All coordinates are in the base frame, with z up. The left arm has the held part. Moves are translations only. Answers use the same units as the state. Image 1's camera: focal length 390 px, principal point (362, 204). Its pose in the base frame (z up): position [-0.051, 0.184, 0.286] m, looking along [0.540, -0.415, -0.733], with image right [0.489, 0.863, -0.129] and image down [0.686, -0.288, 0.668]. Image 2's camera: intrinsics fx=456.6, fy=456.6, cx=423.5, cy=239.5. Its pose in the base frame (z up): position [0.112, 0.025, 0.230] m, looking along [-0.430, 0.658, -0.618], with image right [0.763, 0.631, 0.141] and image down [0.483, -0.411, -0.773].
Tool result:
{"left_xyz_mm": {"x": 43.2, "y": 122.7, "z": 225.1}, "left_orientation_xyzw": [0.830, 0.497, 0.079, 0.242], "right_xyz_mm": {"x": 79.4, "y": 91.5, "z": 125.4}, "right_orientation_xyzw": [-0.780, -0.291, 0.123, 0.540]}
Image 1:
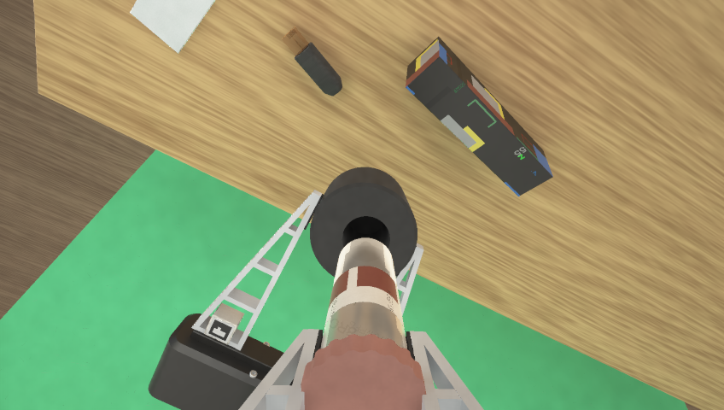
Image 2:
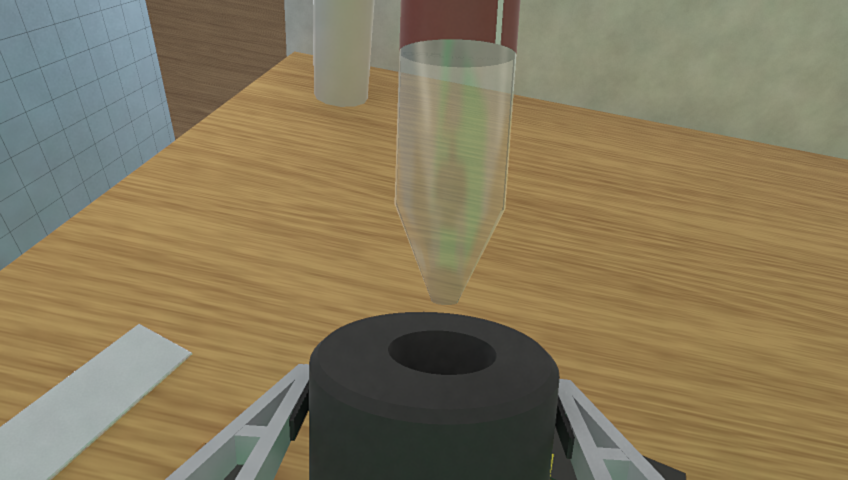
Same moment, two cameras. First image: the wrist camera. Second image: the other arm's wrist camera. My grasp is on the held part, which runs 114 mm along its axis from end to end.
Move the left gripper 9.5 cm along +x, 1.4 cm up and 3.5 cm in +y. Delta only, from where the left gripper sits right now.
{"x": 95.0, "y": 35.0, "z": 14.0}

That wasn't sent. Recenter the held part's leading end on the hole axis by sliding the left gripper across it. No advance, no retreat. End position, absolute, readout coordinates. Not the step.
{"x": 43.2, "y": 122.8, "z": 225.1}

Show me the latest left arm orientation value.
[0.830, 0.497, 0.079, 0.242]
